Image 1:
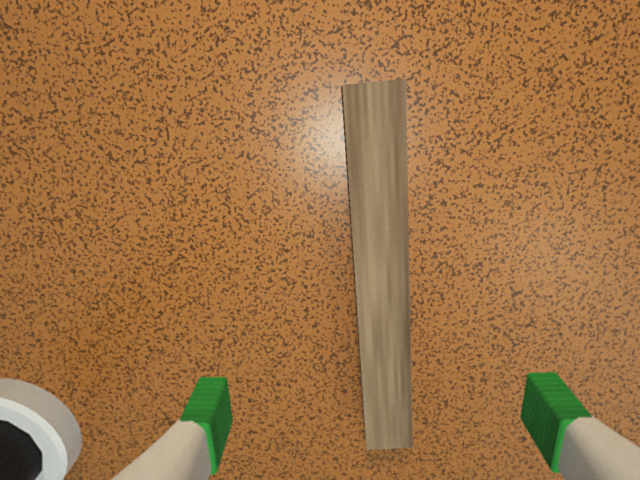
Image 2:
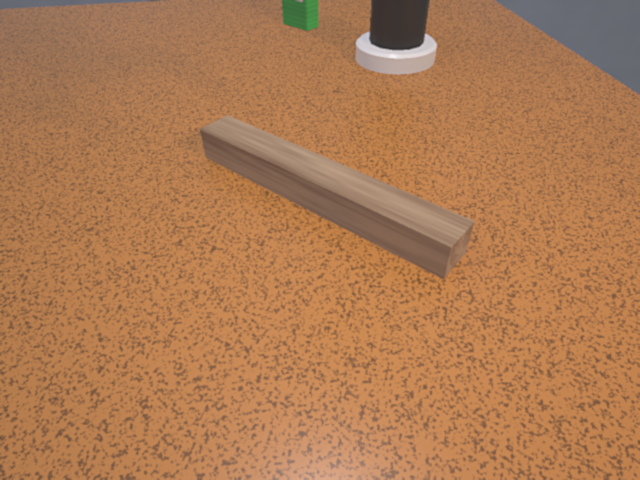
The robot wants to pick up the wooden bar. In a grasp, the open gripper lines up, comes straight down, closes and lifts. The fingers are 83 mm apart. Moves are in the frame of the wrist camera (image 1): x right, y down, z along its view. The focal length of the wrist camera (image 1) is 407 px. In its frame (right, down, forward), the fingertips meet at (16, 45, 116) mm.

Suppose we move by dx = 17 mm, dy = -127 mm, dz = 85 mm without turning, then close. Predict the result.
It's held firmly, and lifts cleanly.

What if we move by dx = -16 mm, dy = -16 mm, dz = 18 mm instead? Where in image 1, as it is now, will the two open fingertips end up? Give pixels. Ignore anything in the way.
(195, 329) and (446, 325)

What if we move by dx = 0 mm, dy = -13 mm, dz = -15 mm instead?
(218, 370) and (552, 365)

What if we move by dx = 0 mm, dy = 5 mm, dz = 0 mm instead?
(230, 416) and (522, 413)

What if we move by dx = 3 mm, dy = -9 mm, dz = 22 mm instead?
(253, 349) and (499, 345)

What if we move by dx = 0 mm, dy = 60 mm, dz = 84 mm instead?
(267, 454) and (436, 453)
